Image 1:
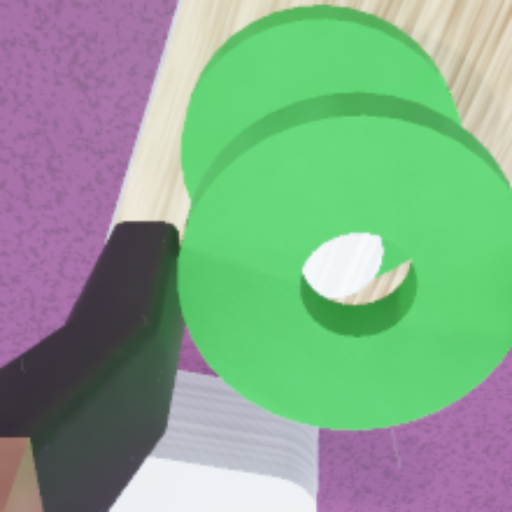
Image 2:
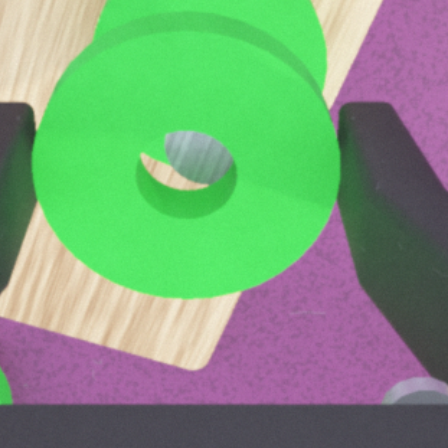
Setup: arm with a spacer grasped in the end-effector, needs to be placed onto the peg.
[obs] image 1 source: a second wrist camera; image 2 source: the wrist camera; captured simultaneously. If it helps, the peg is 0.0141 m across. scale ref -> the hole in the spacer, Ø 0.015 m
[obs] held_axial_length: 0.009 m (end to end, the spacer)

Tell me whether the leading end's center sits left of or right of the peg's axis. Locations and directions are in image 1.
right
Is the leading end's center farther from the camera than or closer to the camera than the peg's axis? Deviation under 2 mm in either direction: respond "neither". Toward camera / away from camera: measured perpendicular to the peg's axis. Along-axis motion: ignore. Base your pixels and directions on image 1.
neither
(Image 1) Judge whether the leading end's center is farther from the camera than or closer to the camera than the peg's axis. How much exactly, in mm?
0.3 mm farther
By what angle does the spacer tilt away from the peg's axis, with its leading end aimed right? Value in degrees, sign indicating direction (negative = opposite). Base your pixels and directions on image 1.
0
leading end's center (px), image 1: [355, 255]
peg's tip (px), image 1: [330, 252]
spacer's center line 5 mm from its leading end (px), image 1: [357, 273]
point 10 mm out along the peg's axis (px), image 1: [332, 288]
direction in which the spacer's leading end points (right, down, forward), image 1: [-0.10, -0.53, 0.84]
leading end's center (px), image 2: [187, 148]
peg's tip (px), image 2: [209, 146]
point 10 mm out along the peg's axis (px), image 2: [209, 178]
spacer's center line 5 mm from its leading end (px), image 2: [187, 164]
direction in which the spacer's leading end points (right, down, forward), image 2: [0.00, -0.45, 0.90]
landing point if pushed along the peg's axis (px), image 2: [187, 145]
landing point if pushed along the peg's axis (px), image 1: [355, 252]
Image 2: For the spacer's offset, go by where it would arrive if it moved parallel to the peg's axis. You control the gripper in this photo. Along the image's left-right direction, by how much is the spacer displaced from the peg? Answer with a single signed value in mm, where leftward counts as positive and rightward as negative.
+3.4 mm
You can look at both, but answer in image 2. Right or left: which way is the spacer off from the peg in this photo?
It's off to the left.
